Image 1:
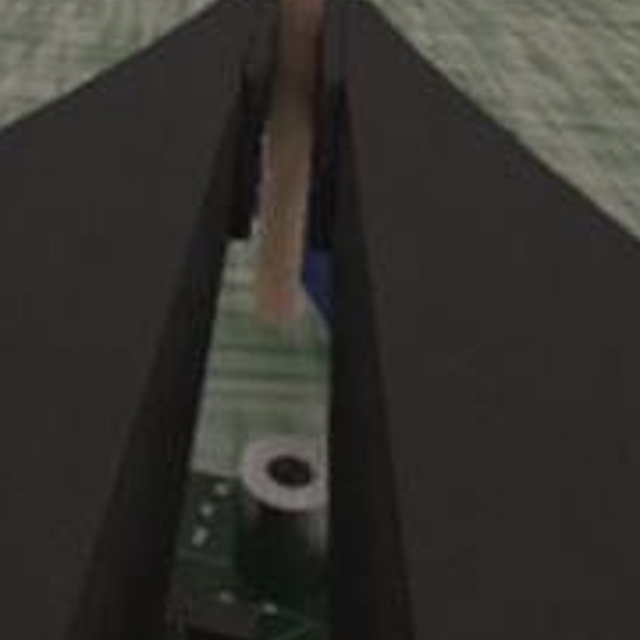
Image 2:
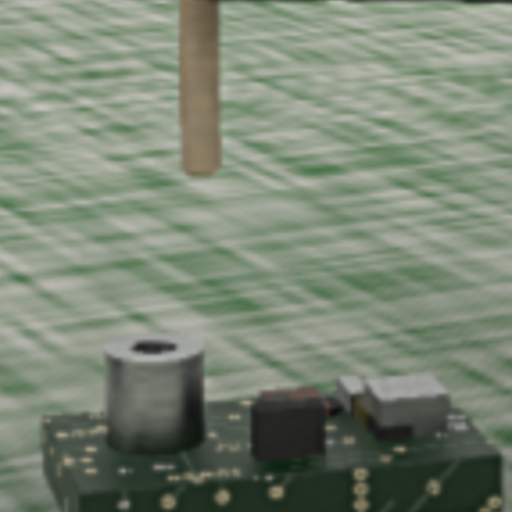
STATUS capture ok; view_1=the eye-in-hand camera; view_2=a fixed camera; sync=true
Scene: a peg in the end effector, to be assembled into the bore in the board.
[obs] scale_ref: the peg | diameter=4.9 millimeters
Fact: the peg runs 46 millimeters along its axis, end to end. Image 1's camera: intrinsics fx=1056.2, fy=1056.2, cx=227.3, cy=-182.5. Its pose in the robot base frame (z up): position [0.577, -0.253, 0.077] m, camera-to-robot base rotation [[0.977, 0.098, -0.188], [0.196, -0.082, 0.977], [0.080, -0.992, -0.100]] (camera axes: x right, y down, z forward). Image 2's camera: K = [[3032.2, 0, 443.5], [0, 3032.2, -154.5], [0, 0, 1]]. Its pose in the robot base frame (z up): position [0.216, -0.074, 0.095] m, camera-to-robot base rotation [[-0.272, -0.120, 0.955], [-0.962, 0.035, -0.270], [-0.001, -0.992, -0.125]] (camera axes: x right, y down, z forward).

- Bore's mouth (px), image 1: (290,470)
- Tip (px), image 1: (272,316)
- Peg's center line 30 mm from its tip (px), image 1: (296,54)
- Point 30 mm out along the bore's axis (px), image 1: (312,226)
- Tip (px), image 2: (200,174)
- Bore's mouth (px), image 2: (154,346)
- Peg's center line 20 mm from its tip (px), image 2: (199,9)
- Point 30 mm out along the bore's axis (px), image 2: (150,103)
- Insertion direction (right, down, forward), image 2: [0.00, 0.99, 0.13]
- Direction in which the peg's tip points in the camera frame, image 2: [0.00, 0.99, 0.13]
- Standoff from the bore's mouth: 2.2 cm
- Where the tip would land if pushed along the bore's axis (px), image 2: (202,350)
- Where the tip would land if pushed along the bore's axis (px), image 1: (256,497)
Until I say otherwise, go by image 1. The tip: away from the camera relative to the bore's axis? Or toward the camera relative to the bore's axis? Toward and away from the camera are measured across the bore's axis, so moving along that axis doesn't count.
Toward
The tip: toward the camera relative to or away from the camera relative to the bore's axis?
Toward
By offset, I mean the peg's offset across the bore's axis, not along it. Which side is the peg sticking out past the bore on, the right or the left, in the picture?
left
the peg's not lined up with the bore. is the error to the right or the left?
to the left
